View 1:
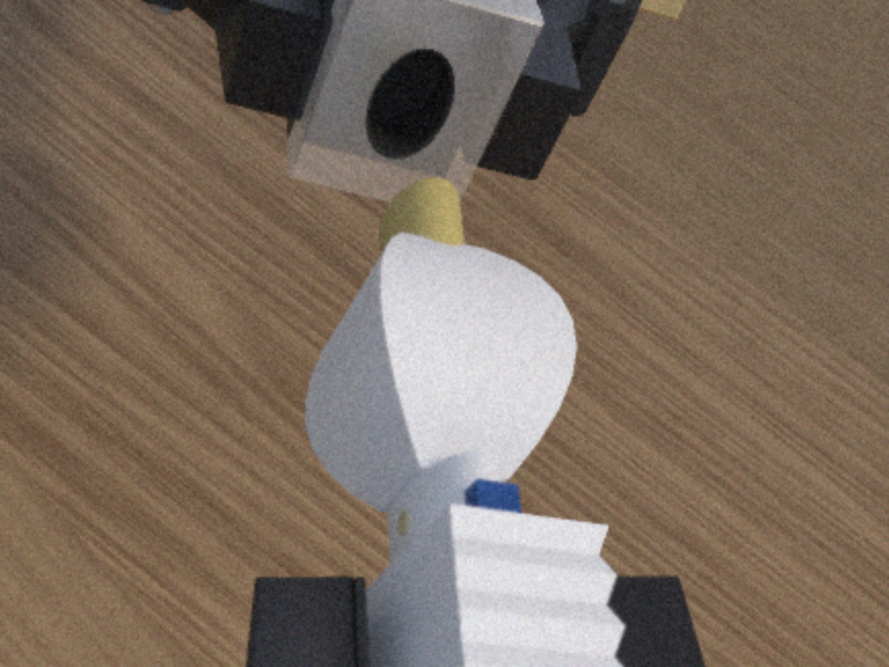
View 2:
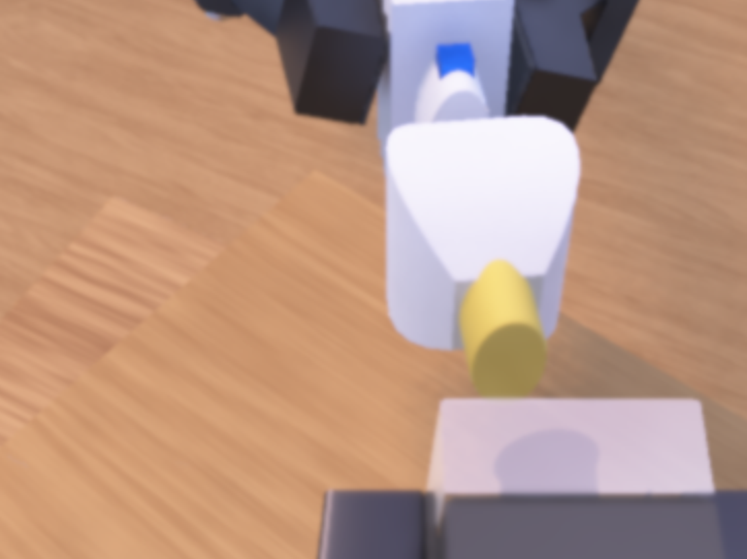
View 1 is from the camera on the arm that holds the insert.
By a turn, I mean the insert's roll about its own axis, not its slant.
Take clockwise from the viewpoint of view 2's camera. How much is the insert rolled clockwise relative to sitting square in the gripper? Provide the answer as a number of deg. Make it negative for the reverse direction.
-17
